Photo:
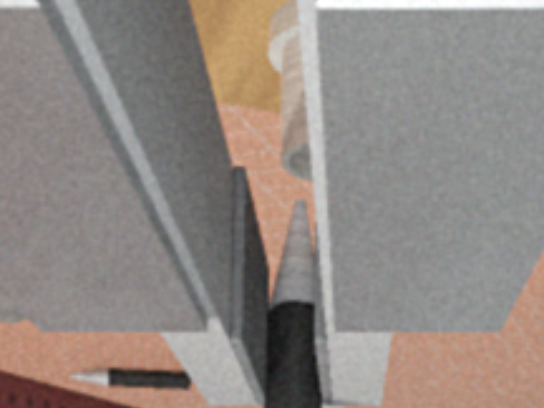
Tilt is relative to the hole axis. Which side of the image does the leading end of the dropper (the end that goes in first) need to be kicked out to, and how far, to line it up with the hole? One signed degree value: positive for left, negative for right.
2°
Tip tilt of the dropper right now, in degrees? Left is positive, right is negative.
-2°
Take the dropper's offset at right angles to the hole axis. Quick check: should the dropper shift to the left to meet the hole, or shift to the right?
It should shift to the right.
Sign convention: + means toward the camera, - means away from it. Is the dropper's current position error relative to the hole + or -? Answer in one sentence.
The error is +.
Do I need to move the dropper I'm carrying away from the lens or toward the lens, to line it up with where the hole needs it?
I need to move it away from the lens.
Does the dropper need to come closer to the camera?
No.
